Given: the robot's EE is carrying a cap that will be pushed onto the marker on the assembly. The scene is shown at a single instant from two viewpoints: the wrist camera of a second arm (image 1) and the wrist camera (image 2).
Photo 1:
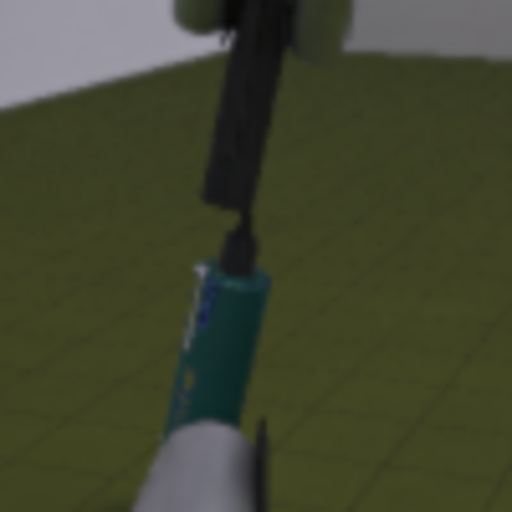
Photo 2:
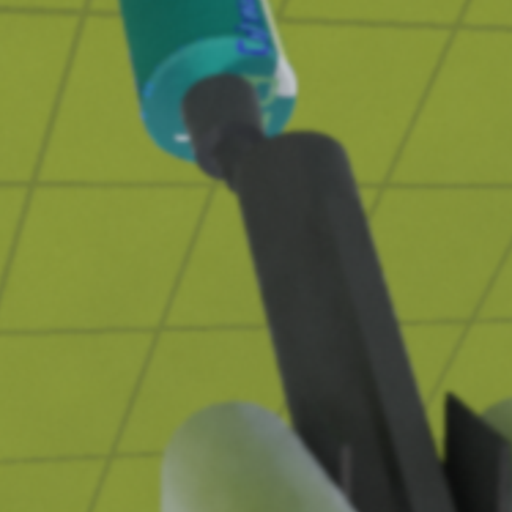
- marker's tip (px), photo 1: (247, 213)
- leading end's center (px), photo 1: (226, 205)
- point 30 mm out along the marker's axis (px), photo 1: (276, 76)
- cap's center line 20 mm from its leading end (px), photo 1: (245, 111)
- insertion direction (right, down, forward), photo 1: [-0.23, 0.91, 0.34]
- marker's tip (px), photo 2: (240, 184)
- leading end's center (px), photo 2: (290, 170)
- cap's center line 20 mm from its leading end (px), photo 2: (332, 325)
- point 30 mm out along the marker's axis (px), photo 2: (296, 399)
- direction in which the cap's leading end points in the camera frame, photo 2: [-0.06, -0.73, 0.68]
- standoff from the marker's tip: 1.5 mm
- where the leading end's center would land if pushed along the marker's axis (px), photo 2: (287, 160)
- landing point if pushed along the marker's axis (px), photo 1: (224, 212)

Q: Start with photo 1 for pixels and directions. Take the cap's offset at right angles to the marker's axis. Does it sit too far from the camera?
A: No.

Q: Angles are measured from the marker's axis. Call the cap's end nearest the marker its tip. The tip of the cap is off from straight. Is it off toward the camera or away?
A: toward

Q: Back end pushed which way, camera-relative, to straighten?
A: Toward the camera.

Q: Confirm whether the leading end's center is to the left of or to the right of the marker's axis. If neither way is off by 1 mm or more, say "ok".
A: left

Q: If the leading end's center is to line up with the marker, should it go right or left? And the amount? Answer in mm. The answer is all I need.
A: right, 4.7 mm
